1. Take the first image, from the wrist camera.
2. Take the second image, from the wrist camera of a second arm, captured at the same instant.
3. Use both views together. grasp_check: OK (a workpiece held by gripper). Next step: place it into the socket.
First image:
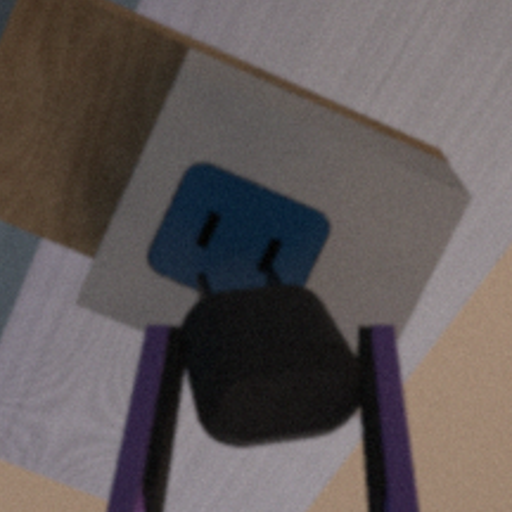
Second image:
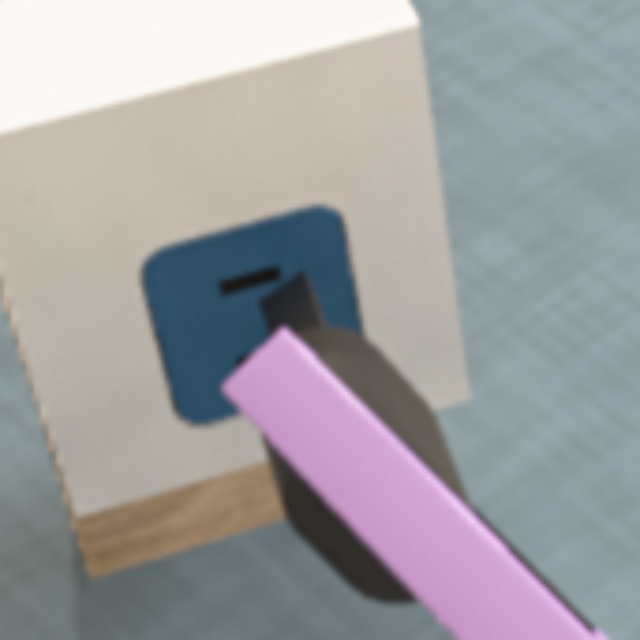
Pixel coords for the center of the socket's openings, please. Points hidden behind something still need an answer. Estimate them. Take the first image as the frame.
(238, 242)
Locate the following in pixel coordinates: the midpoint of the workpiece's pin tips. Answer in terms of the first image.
(235, 284)
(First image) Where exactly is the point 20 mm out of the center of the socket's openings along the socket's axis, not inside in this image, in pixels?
(236, 286)
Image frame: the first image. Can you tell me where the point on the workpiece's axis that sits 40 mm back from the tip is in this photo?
(282, 395)
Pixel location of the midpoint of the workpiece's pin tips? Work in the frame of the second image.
(315, 323)
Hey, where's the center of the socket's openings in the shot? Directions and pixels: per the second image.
(258, 319)
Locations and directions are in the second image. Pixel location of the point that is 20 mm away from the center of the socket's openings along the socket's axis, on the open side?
(306, 431)
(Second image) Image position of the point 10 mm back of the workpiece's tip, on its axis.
(331, 369)
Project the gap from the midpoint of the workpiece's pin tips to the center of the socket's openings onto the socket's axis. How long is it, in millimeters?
5.3 mm
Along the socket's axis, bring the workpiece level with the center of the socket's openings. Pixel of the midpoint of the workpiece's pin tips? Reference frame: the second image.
(302, 294)
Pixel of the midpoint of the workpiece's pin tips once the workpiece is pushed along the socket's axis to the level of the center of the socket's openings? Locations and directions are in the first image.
(235, 272)
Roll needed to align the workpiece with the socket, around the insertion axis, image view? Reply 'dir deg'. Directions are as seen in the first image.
cw 25.2
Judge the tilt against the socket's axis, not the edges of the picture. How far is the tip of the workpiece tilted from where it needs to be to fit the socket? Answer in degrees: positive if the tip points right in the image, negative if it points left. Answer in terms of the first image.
-11.1°
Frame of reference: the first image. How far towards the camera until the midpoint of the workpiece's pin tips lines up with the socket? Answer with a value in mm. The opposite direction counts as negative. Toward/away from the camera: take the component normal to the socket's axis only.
6.0
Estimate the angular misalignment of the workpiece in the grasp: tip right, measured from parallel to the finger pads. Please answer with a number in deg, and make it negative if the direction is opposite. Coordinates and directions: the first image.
-13.5
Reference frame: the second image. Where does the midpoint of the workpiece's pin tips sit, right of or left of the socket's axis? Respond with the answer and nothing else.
Right
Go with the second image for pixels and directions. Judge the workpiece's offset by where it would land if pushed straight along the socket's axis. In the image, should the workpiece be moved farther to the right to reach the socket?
No
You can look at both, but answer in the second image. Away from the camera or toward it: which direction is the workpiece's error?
Toward the camera.
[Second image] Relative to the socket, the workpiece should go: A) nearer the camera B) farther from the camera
B
